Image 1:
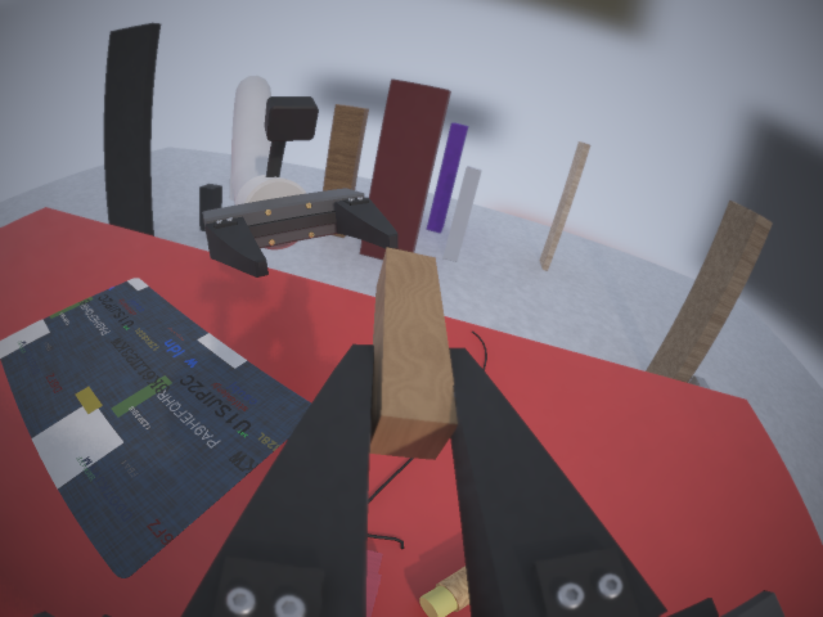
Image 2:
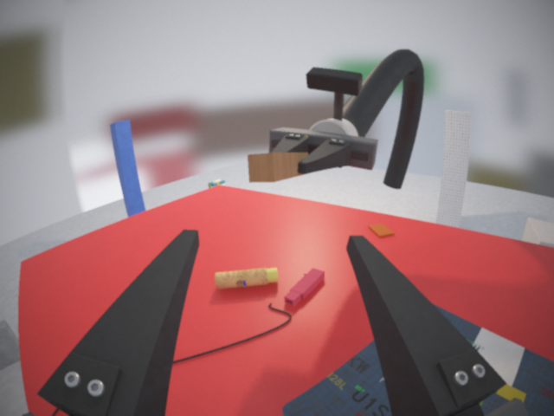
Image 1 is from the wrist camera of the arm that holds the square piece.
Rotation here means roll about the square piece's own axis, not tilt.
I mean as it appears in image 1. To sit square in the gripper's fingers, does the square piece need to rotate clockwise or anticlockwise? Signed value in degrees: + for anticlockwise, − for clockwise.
10
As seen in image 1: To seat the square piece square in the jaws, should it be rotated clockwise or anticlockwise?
Anticlockwise
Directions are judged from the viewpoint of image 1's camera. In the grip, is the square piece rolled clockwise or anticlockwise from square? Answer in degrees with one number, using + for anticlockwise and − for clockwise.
-10
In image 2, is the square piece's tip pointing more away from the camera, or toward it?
Toward
